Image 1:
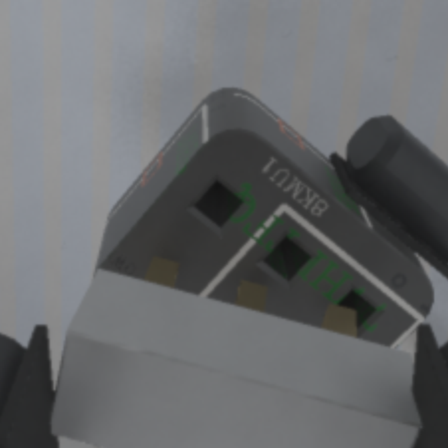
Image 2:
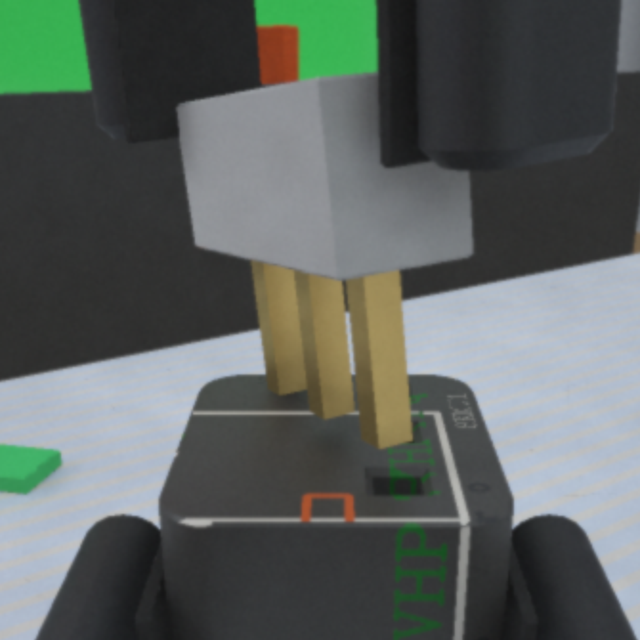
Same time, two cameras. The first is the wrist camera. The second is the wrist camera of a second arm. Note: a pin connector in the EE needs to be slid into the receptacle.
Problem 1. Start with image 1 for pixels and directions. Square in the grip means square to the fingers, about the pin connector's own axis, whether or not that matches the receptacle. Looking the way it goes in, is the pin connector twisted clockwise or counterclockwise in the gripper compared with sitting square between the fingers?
It's twisted clockwise in the gripper.
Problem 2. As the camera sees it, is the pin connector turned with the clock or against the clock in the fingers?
with
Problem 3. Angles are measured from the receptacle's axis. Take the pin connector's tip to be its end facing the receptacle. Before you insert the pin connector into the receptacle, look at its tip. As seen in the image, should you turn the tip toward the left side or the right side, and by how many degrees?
The left side, 7 degrees
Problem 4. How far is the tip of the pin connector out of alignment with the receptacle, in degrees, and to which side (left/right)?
7 degrees, right
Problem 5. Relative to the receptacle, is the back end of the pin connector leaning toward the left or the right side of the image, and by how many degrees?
Toward the left side, 7 degrees
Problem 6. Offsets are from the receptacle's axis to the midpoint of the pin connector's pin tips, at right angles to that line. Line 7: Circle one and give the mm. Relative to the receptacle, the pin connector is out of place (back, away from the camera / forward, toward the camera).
Back, away from the camera, 3 mm
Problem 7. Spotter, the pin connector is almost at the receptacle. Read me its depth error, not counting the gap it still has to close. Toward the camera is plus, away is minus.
-3 mm
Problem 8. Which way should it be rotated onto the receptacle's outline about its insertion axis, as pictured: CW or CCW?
CW
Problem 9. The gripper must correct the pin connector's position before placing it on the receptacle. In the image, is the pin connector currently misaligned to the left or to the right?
To the left
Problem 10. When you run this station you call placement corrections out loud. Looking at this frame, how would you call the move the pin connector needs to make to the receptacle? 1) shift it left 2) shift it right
2
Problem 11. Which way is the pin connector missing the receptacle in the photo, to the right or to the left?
It's missing it to the left.
